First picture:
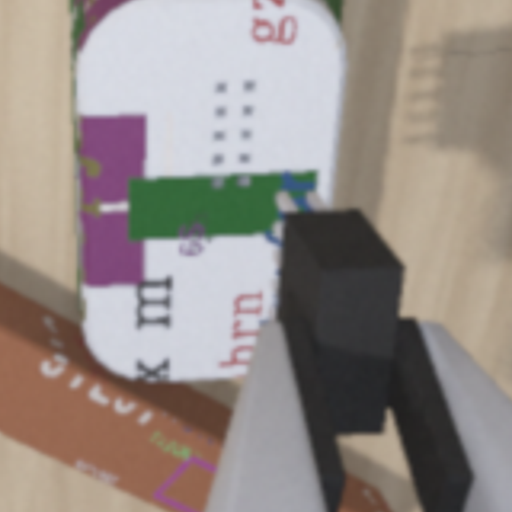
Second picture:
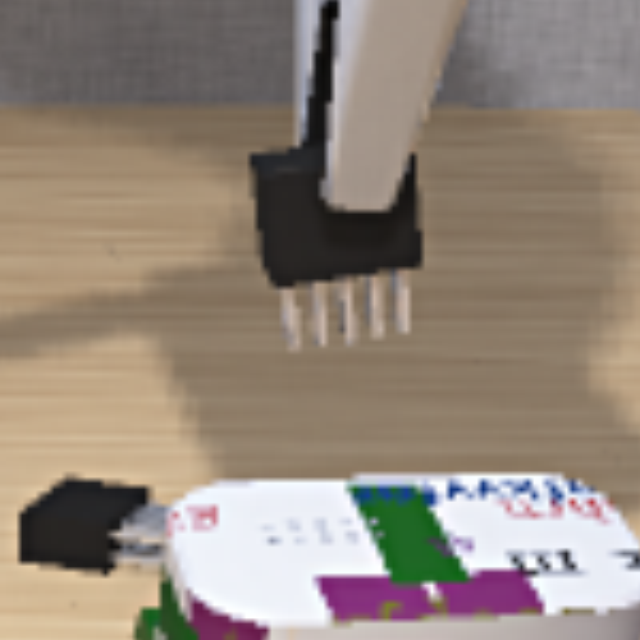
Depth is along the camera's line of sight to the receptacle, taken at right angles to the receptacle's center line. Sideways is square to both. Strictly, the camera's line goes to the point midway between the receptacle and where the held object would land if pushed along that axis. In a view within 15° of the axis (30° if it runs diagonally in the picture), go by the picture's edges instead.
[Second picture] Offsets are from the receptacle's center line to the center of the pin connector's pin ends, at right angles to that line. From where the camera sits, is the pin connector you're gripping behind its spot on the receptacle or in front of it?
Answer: Behind
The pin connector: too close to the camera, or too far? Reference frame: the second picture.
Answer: Too far
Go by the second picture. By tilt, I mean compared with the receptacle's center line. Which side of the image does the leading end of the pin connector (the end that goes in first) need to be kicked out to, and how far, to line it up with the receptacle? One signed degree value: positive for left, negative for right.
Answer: 9.4°
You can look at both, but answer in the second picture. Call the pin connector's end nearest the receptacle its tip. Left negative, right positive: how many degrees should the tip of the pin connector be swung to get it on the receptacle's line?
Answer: -9.4°
